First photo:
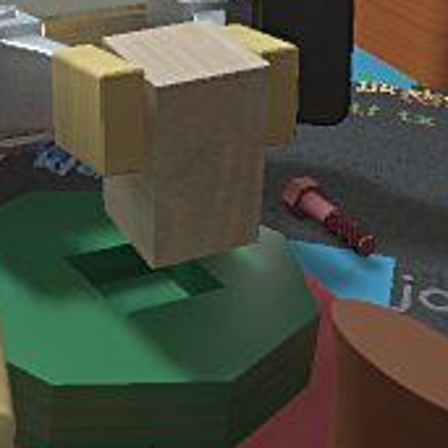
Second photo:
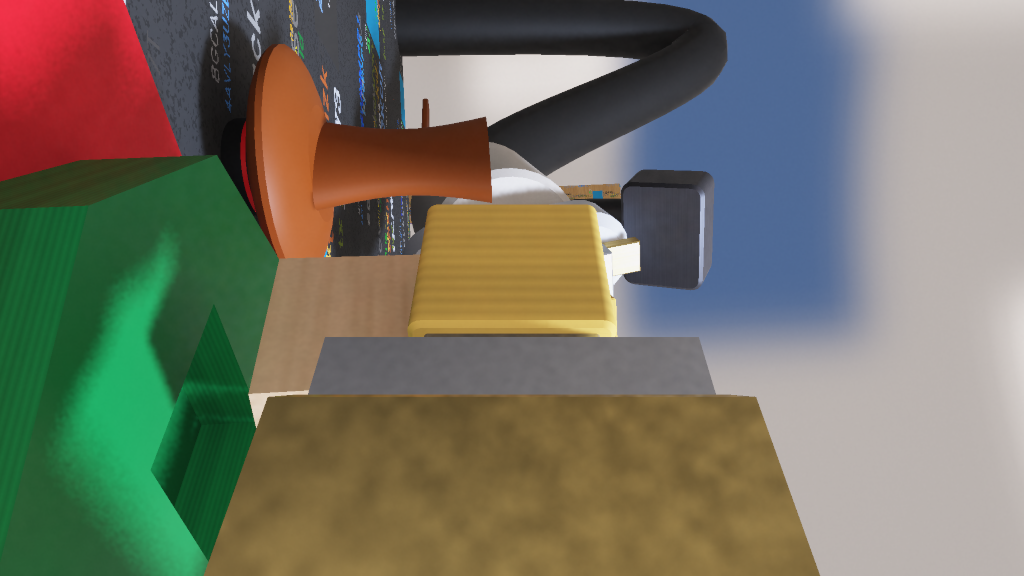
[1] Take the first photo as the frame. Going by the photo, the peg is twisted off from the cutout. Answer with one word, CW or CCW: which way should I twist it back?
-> CCW
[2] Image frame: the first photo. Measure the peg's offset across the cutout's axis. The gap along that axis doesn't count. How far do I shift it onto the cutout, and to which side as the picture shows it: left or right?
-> 7 mm to the left
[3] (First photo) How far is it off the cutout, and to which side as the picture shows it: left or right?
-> 7 mm to the right
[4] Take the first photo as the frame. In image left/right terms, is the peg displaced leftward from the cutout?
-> No
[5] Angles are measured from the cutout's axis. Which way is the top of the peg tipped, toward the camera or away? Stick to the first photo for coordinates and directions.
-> toward
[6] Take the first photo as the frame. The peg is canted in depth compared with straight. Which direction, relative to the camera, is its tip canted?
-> Away from the camera
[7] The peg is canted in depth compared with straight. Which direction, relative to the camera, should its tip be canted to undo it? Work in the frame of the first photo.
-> Toward the camera
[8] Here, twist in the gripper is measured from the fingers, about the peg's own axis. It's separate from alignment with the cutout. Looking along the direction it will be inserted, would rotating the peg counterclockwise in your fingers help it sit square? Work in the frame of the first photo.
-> Yes
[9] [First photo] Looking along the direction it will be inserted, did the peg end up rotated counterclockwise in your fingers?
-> No
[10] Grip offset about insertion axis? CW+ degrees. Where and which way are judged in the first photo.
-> +4°
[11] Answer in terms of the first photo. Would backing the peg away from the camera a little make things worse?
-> Yes
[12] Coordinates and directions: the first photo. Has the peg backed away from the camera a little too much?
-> Yes
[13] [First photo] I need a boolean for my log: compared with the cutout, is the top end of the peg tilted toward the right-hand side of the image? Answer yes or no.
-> no
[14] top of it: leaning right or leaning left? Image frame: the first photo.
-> left
